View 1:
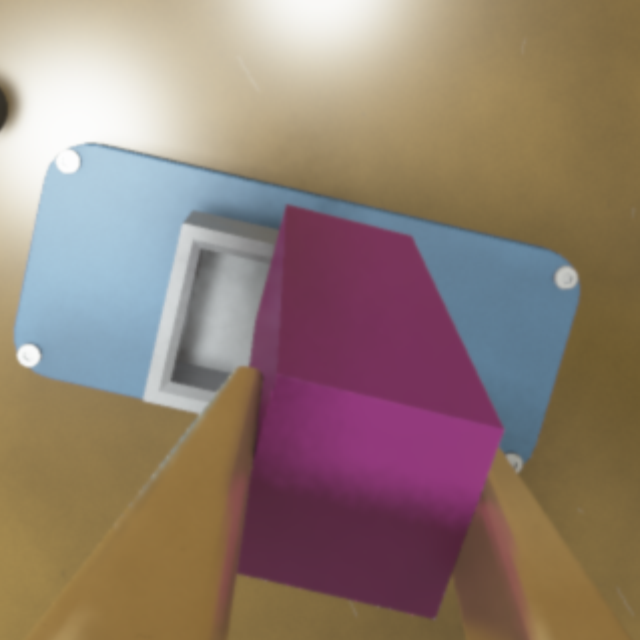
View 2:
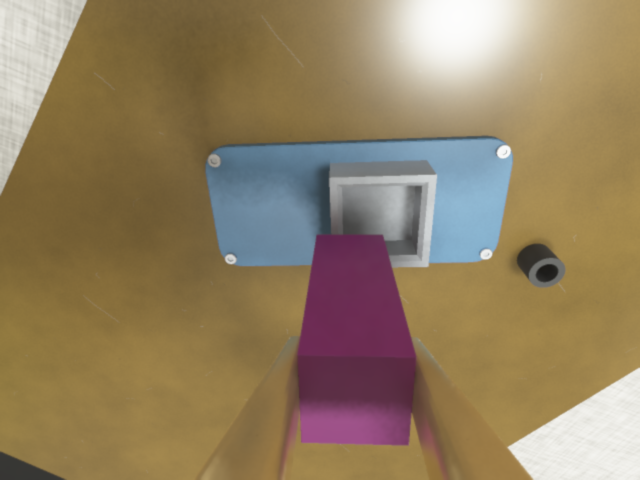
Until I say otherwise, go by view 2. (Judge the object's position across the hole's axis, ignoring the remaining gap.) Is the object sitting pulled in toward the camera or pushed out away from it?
Pushed out away from the camera, 15.5 mm.

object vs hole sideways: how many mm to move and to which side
15.8 mm, right

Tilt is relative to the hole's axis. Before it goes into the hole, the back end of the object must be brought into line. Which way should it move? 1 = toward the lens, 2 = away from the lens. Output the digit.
2
